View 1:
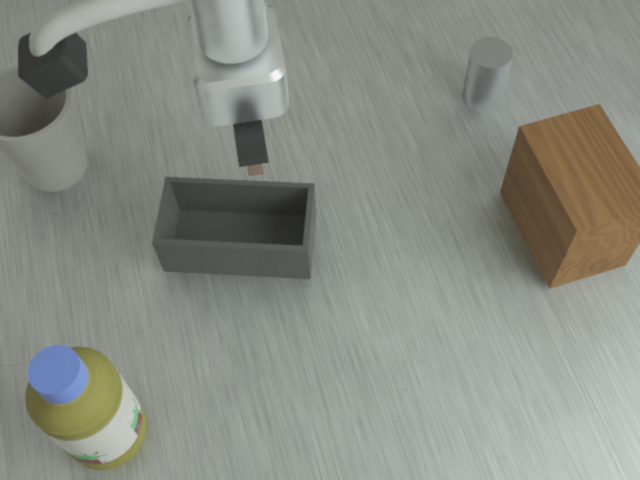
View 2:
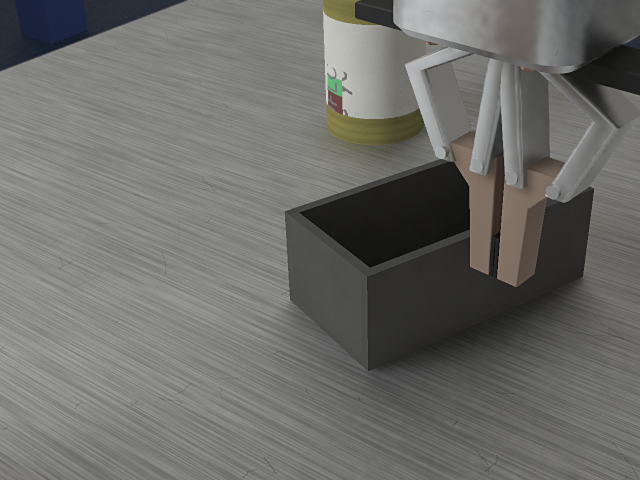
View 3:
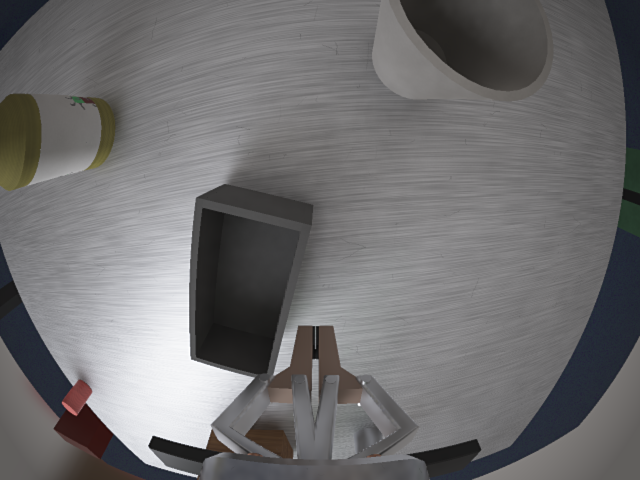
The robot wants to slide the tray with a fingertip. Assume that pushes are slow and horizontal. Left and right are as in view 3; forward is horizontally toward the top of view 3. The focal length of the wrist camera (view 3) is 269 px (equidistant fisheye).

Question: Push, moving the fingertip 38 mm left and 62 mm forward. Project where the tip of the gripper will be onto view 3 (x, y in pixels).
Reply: (235, 228)

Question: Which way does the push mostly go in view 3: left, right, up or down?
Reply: up

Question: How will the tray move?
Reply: It slides, and turns counterclockwise by about 35° (seen from above).

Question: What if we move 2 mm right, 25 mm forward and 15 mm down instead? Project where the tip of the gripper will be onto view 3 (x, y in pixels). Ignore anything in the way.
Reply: (319, 282)

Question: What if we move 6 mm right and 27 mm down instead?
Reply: (325, 306)
